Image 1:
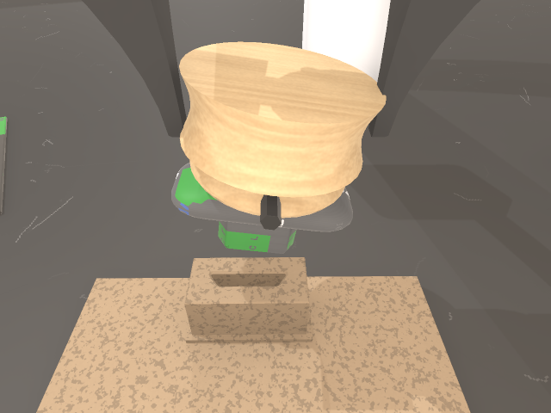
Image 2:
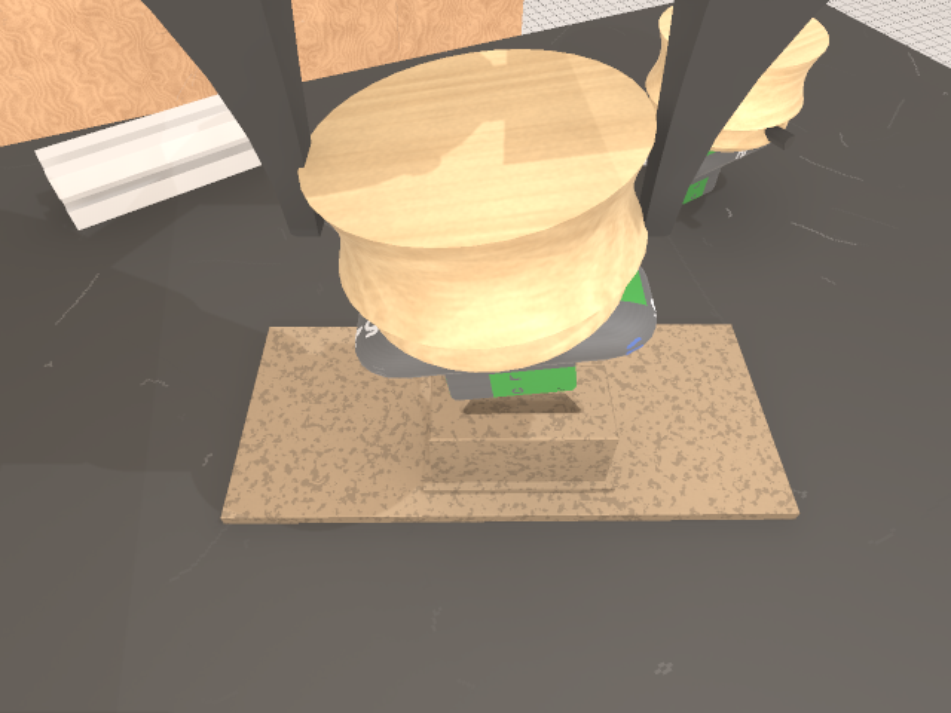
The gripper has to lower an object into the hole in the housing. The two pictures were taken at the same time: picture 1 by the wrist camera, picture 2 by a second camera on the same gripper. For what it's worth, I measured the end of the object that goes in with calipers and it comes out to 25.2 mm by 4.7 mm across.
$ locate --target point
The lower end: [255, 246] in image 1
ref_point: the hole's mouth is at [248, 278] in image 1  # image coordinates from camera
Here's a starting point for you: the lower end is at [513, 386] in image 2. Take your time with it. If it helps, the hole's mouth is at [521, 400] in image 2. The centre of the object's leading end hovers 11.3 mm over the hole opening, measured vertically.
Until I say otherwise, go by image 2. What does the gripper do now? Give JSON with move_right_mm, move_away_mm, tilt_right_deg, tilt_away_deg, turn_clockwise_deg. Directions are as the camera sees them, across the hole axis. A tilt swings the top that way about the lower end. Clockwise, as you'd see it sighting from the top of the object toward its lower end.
{"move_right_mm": 2.0, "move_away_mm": 4.7, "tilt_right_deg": 9, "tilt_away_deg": 1, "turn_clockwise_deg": 0}
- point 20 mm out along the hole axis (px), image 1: [245, 236]
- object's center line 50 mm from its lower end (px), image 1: [279, 107]
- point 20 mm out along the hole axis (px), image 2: [527, 342]
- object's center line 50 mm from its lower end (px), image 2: [479, 182]
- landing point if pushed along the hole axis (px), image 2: [510, 417]
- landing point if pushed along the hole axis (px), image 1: [256, 268]
